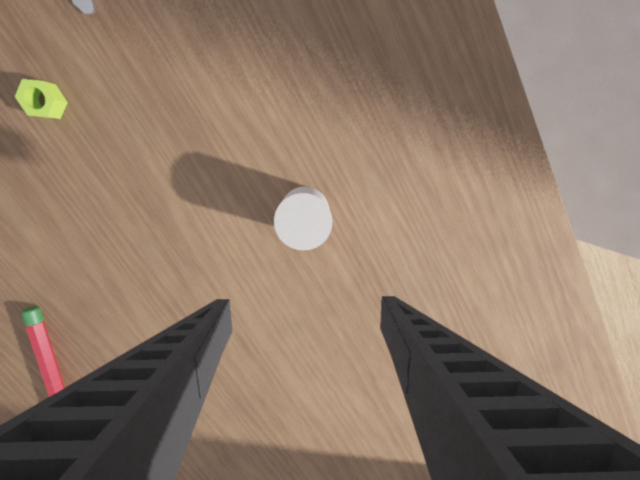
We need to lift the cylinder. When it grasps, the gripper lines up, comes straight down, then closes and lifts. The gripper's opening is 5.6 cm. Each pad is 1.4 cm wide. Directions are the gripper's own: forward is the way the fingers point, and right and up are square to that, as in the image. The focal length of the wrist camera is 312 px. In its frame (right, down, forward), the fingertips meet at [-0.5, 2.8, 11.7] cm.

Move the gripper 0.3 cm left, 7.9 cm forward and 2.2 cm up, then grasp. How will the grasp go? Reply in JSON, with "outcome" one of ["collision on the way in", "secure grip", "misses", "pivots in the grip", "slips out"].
{"outcome": "secure grip"}
